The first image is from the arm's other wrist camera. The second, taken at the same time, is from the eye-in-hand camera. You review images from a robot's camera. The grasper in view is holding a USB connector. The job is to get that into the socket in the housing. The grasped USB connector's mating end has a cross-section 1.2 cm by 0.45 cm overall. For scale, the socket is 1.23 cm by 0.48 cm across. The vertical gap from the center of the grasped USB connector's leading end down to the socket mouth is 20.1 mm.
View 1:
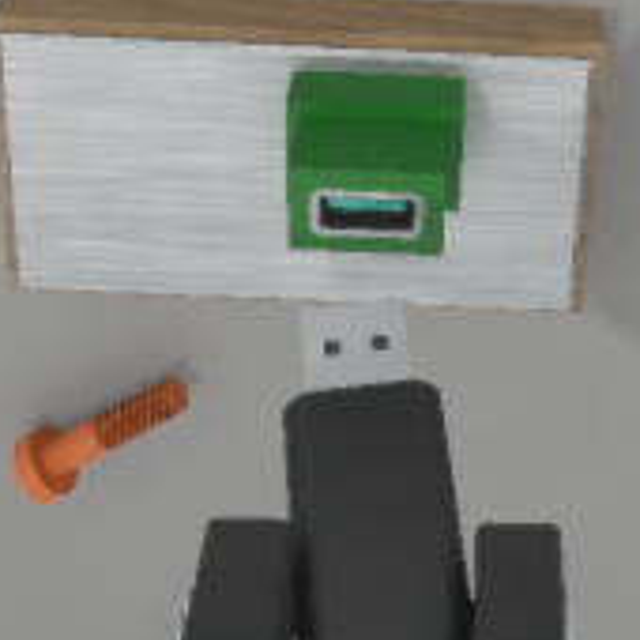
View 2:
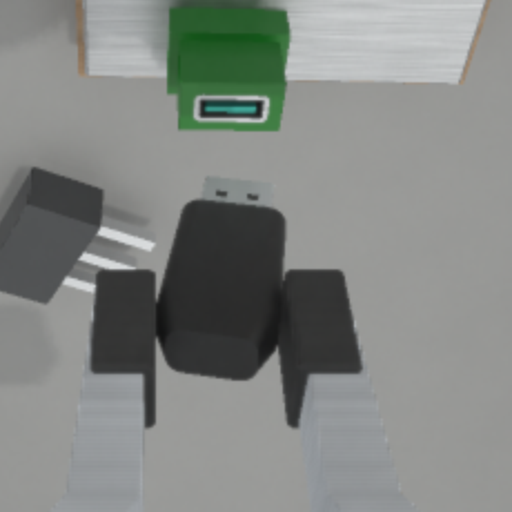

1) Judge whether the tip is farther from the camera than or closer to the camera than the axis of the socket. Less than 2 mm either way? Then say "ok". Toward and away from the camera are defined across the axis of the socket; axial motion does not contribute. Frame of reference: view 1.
ok
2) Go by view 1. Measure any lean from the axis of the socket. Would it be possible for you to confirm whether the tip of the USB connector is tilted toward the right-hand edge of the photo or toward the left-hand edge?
It is tilted toward the left-hand edge.
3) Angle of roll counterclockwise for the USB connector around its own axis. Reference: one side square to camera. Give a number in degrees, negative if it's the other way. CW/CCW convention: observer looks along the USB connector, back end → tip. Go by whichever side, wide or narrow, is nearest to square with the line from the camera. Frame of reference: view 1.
-3.0
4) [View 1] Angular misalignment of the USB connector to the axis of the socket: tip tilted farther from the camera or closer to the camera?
closer
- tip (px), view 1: (351, 312)
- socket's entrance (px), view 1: (366, 214)
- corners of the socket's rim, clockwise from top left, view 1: (318, 196), (415, 200), (414, 232), (317, 228)
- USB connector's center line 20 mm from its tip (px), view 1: (369, 477)
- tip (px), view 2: (239, 190)
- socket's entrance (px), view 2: (231, 108)
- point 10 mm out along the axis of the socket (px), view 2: (234, 145)
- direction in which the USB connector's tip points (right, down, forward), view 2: [0.17, -0.37, 0.91]
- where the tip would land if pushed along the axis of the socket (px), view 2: (231, 111)
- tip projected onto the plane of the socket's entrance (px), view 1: (365, 208)
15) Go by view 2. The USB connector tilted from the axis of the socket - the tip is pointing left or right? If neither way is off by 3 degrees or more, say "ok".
right
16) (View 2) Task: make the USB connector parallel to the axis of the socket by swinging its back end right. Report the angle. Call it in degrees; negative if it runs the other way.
7.6
